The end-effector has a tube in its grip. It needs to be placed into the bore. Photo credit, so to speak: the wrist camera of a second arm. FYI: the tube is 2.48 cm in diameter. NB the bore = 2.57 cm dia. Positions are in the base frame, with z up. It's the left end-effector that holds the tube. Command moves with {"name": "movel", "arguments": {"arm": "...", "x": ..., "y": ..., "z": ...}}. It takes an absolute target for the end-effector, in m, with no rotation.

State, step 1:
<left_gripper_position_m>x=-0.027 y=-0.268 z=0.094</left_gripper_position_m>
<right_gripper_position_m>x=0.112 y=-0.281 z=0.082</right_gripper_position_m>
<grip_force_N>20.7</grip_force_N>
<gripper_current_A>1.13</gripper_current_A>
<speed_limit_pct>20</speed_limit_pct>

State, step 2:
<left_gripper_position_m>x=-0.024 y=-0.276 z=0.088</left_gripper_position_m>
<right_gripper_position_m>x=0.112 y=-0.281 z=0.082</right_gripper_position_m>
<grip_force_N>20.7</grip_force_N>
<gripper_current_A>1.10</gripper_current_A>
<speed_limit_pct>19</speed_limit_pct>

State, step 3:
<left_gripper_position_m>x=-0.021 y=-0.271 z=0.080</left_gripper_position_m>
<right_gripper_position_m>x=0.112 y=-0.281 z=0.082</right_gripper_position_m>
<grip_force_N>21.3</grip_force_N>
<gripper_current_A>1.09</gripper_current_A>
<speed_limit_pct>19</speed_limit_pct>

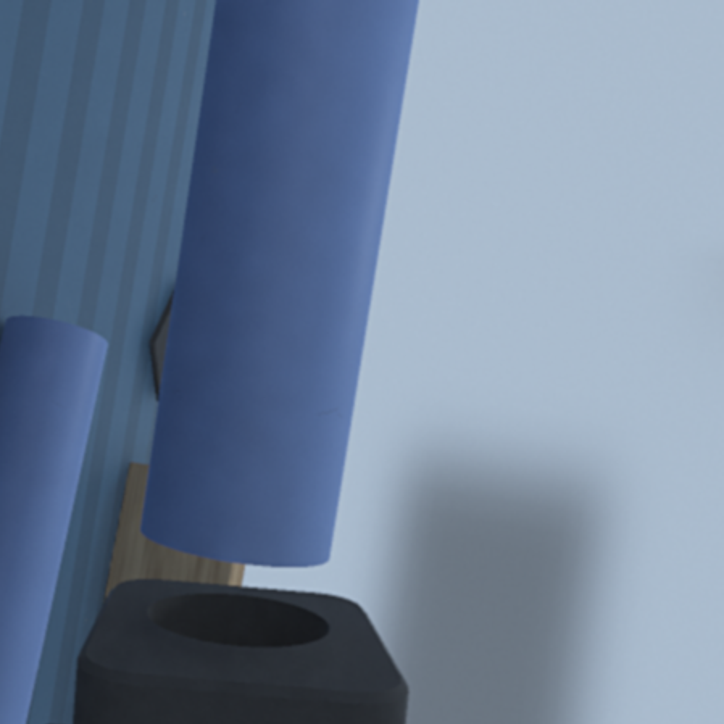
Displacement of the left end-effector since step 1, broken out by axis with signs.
x=0.006 y=-0.003 z=-0.014
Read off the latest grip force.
21.3 N
